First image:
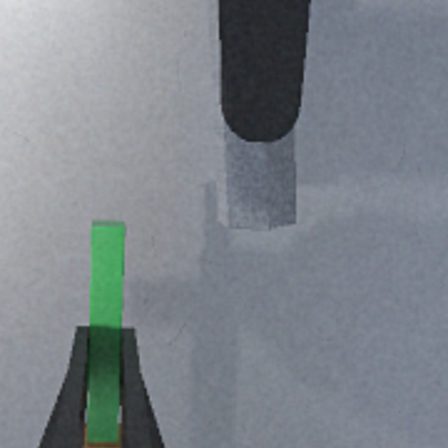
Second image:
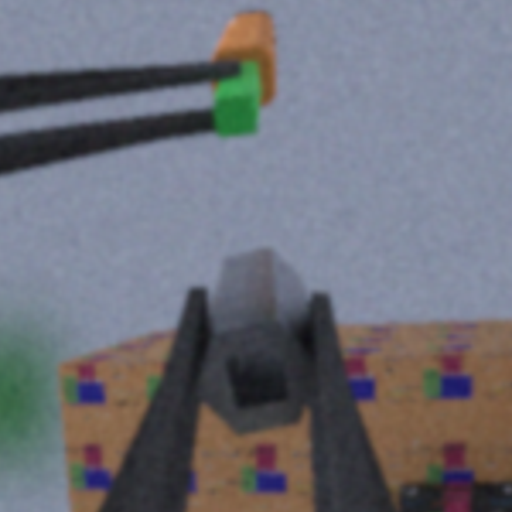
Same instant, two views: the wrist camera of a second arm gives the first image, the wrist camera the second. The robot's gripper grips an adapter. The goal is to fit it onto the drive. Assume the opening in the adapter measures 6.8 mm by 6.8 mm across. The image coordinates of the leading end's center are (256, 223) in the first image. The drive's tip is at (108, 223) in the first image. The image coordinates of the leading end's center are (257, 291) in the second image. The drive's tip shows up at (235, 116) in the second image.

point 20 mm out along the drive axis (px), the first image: (111, 118)
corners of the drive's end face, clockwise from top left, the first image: (92, 220), (124, 221), (125, 227), (91, 226)
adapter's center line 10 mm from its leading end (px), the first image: (255, 171)
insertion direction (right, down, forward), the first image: [-0.02, 0.96, 0.28]
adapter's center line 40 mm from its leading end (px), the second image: (257, 370)
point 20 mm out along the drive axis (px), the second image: (230, 141)
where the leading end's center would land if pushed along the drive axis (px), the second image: (257, 289)
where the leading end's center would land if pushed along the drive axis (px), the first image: (256, 228)

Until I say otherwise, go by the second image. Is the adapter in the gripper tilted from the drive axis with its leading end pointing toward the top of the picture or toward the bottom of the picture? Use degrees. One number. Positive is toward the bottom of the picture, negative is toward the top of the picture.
5

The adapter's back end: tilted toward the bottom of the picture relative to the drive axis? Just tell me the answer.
no

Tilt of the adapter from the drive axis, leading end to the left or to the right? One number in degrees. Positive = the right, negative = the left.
-1

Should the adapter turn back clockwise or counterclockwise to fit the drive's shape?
clockwise

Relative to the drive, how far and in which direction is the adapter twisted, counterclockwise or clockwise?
It's twisted 5° counterclockwise.

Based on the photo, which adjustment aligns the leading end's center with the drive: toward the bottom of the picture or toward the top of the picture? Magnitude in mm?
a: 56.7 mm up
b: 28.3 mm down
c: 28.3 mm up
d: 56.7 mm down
c

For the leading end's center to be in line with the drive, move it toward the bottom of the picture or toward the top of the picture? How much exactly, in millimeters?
up, 28.3 mm

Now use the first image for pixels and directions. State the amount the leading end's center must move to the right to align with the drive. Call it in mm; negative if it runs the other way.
-28.4

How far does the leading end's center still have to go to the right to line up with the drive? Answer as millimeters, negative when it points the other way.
-28.4
